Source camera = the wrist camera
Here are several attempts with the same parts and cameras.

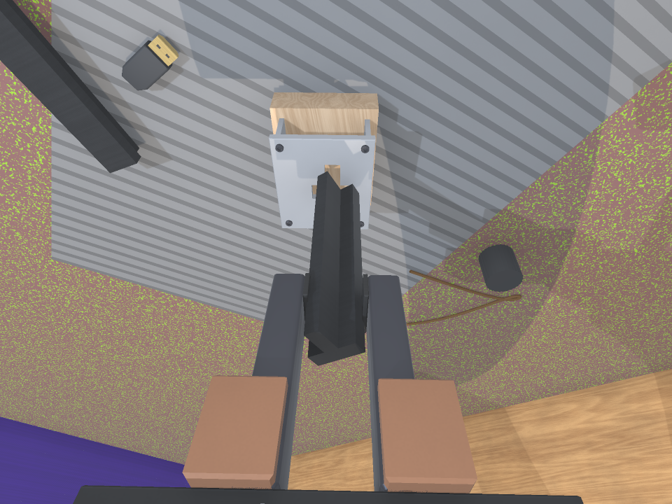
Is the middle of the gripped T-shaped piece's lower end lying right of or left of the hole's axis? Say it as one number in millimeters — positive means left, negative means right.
0

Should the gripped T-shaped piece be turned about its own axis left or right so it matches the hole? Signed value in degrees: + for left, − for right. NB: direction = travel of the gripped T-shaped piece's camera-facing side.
-31

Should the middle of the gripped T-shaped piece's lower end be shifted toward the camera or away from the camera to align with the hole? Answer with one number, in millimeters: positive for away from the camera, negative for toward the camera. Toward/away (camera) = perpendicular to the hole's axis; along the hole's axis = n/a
1
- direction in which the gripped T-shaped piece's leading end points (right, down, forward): [0.01, -0.72, 0.70]

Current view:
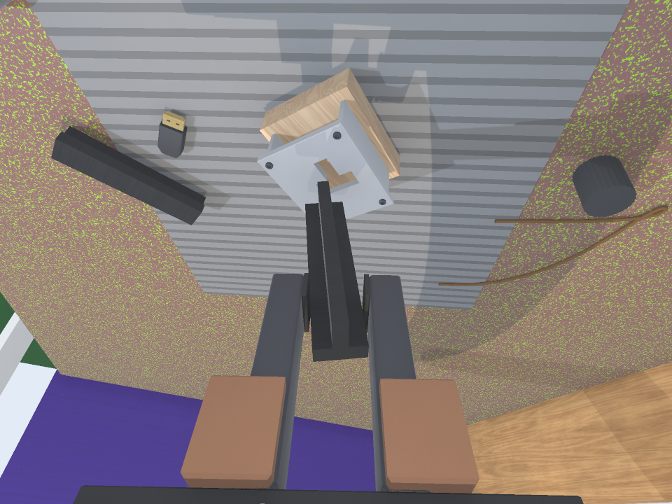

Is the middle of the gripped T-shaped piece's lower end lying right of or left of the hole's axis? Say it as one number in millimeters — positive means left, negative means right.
3

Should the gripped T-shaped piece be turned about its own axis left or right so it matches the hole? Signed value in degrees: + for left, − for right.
30

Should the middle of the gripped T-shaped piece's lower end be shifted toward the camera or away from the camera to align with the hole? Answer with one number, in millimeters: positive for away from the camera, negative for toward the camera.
-6
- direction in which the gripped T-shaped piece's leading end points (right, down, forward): [-0.09, -0.65, 0.76]

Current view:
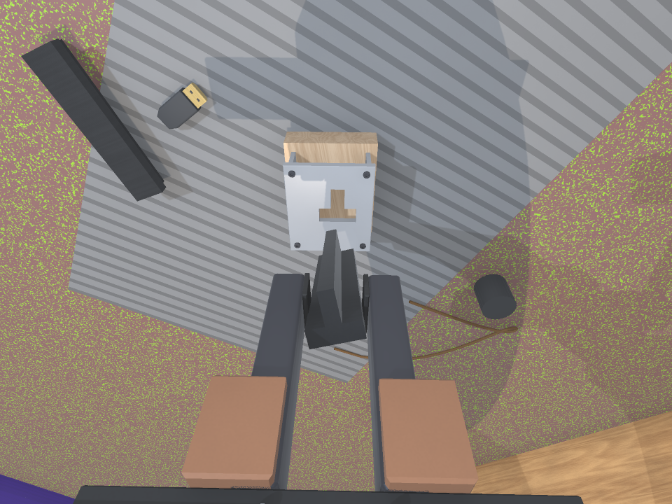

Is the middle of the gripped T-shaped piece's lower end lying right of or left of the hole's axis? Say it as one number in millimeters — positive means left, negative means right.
1

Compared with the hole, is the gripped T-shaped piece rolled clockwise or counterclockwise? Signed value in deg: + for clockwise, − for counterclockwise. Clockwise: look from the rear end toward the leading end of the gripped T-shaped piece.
-13

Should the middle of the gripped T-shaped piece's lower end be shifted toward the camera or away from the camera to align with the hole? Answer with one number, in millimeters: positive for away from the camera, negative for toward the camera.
-14
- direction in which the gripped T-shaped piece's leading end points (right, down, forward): [0.00, -0.27, 0.96]

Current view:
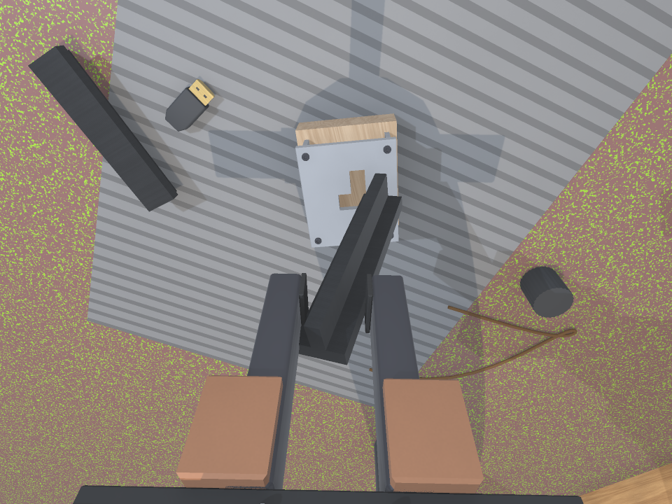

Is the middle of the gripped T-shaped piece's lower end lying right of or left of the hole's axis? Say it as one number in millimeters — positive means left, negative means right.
-14

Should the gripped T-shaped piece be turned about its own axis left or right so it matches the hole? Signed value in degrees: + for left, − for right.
0

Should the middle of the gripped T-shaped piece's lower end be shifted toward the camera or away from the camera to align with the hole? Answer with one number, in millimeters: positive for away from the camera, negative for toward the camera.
3
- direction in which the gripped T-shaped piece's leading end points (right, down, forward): [0.32, -0.69, 0.65]

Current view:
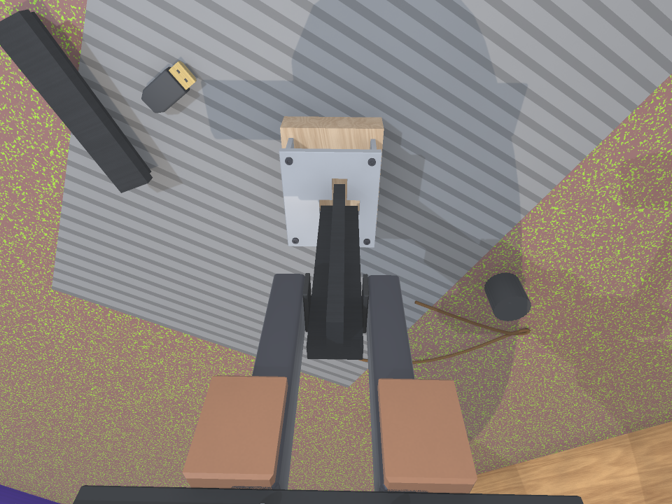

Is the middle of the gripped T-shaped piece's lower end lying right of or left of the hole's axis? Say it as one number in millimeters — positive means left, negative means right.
0

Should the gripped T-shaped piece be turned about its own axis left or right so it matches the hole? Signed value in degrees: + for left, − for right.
0

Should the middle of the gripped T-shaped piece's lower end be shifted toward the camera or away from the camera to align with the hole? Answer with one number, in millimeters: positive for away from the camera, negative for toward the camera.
0
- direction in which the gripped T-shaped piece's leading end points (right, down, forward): [0.02, -0.63, 0.78]

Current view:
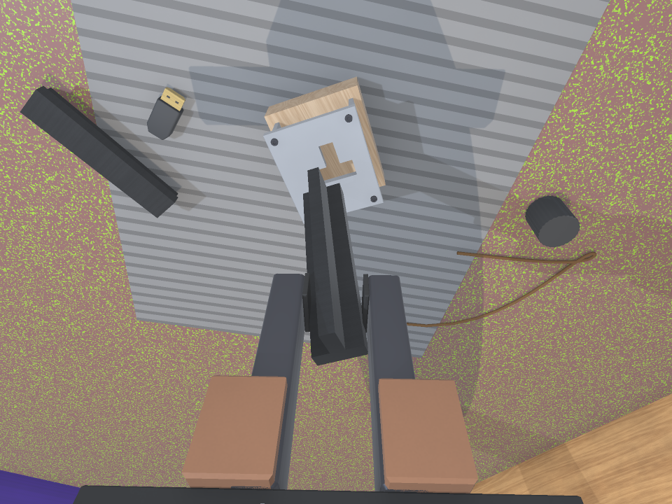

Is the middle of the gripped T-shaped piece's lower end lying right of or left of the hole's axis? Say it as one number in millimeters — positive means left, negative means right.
7

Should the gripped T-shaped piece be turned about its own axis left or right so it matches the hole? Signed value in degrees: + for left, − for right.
1

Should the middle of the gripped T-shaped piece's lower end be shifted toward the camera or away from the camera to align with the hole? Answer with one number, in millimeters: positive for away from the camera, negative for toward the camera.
-1
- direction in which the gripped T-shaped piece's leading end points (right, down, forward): [-0.09, -0.74, 0.67]

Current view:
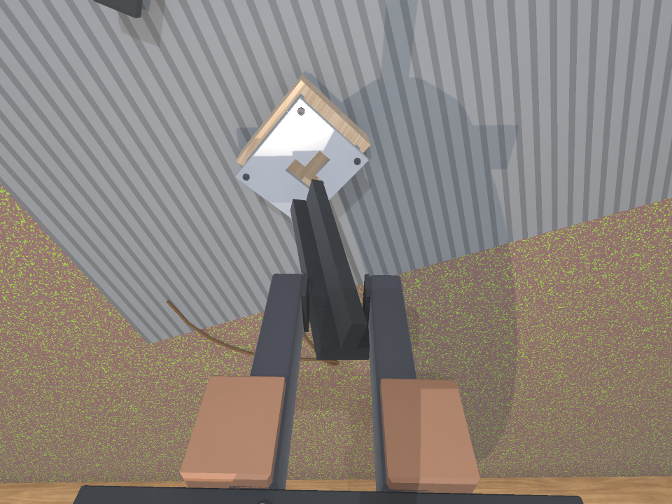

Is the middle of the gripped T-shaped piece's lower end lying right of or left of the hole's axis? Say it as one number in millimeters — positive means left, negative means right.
-1

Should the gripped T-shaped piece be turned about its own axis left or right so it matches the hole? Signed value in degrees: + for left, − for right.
-28

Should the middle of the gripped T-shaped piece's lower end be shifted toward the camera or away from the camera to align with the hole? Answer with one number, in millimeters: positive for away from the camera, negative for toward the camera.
-3
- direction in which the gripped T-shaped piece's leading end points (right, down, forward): [-0.19, -0.66, 0.73]

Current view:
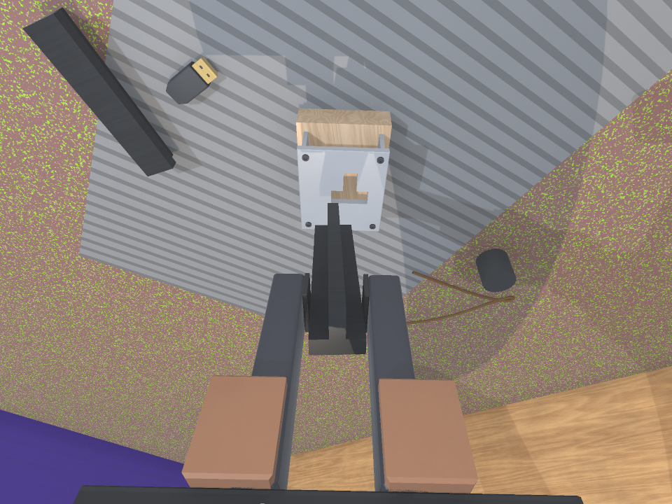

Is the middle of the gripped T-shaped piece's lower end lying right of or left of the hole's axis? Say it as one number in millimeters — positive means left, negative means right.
11

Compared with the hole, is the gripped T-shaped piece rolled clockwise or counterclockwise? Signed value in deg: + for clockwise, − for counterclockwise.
-1

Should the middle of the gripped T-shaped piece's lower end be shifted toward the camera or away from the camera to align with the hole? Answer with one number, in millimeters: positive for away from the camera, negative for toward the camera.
0
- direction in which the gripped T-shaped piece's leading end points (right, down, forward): [-0.03, -0.49, 0.87]
